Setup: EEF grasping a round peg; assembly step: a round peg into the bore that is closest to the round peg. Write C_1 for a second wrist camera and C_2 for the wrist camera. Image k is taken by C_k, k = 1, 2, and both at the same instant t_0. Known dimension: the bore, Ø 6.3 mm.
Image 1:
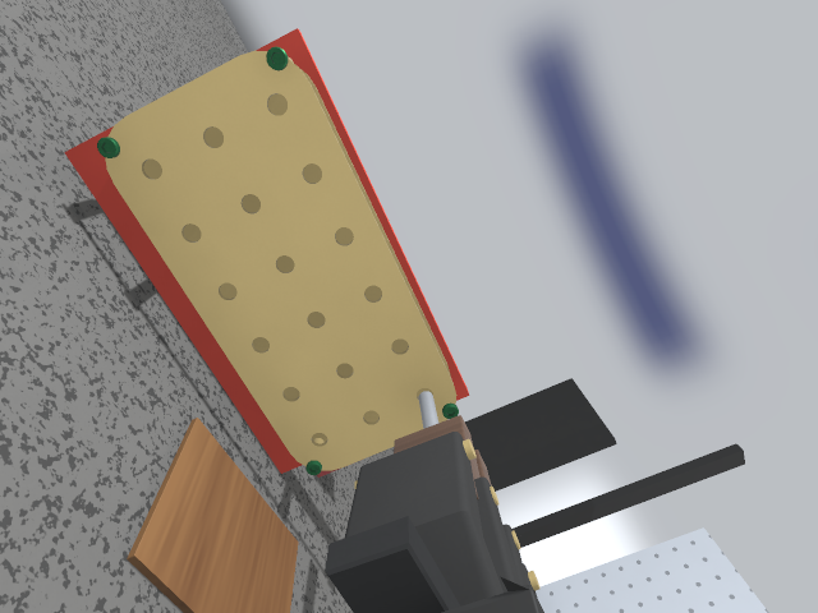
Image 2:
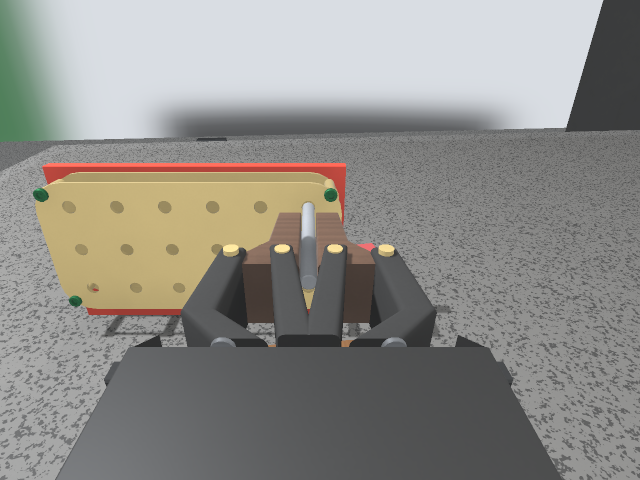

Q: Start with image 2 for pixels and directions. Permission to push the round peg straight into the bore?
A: Yes. It's lined up and straight, so push it straight in.
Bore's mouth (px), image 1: [424, 395]
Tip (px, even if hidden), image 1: [425, 397]
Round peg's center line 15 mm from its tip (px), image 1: [429, 419]
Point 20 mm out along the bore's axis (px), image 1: [430, 424]
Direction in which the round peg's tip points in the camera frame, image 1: [-0.04, -0.35, 0.93]
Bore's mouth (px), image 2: [308, 207]
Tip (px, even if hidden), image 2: [308, 207]
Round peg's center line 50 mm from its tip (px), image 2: [308, 259]
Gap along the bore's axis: 1.5 mm
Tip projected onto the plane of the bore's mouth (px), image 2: [308, 206]
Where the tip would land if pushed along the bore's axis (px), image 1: [425, 395]

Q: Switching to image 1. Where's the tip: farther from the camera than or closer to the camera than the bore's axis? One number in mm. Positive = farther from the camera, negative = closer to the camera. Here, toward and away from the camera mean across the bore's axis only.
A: -0.1
